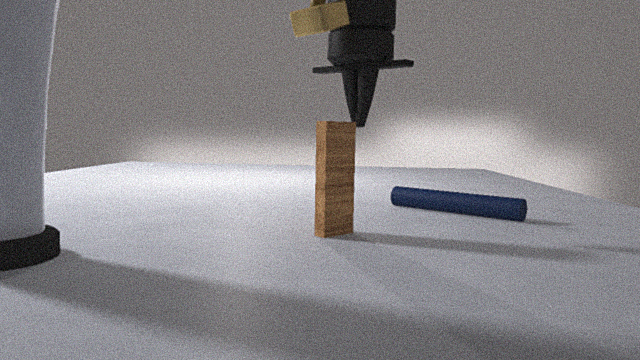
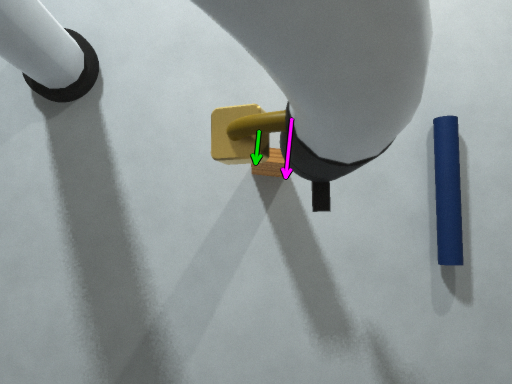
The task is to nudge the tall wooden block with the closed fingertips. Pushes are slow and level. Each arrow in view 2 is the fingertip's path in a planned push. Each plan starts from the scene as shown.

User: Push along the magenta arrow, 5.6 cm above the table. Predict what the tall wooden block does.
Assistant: It starts to tip over.

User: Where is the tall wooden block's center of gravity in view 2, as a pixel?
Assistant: (270, 163)

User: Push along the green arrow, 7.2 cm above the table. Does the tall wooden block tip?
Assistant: Yes
